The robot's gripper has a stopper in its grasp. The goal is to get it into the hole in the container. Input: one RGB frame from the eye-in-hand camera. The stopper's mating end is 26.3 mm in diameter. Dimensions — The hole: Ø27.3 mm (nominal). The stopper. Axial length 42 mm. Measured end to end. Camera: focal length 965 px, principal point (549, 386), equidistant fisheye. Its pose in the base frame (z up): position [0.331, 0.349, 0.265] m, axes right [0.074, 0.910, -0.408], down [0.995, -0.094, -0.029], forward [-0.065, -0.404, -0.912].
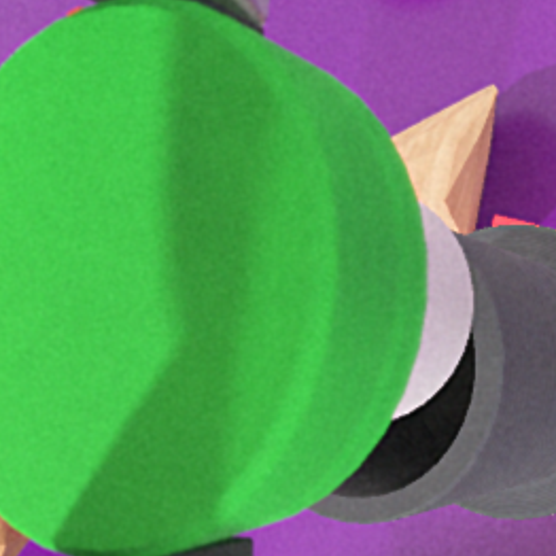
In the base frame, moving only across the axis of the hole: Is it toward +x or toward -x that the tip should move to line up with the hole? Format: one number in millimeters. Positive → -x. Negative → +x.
-5.9

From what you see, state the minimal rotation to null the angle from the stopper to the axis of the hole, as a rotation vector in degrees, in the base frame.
[3, -2, 0]

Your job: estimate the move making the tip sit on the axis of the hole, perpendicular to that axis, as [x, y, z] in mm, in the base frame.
[5.9, -2.0, 0.0]

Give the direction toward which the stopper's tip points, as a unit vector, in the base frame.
[-0.07, -0.16, -0.98]

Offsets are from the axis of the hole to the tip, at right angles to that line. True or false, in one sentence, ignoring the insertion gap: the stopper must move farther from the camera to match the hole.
True, it must move farther from the camera.

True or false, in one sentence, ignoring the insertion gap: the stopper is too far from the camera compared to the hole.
False, it is not too far from the camera.

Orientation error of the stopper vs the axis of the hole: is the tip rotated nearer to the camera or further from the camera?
Further

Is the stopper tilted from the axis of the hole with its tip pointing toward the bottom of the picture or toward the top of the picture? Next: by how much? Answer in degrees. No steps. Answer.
Up, 1°

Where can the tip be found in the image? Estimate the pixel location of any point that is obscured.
(361, 304)

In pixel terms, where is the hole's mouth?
(353, 365)

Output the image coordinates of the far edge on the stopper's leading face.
(261, 296)

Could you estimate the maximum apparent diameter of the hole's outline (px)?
264 px

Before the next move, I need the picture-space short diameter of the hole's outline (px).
228 px

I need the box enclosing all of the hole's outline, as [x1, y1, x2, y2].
[246, 233, 474, 497]

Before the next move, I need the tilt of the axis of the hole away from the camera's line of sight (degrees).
30°

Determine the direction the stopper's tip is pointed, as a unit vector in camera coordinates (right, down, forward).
[0.25, -0.03, 0.97]

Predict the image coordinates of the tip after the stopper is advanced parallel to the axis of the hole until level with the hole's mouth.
(365, 305)

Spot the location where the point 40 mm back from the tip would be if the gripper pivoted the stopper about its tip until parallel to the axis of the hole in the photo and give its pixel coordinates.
(72, 261)

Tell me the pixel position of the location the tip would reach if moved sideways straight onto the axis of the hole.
(348, 364)

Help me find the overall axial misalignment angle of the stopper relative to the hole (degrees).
4°

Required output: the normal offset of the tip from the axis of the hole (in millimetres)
6.2 mm
